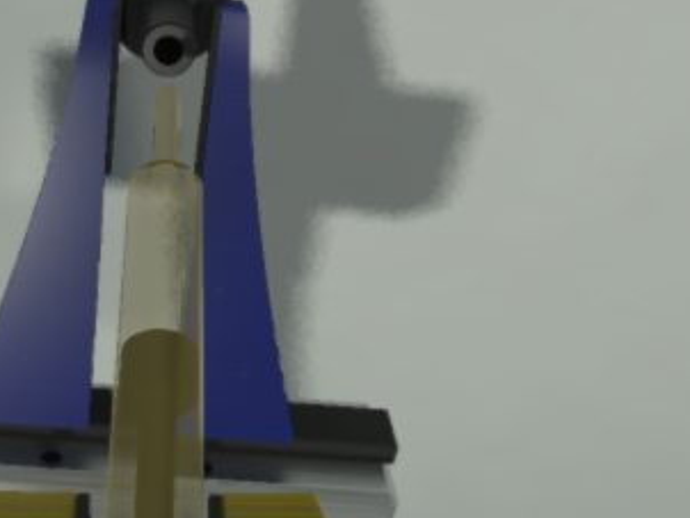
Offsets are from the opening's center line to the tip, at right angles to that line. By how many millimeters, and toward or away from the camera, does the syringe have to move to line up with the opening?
3 mm toward the camera.

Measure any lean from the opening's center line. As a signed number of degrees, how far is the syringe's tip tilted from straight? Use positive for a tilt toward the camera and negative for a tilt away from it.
+13°
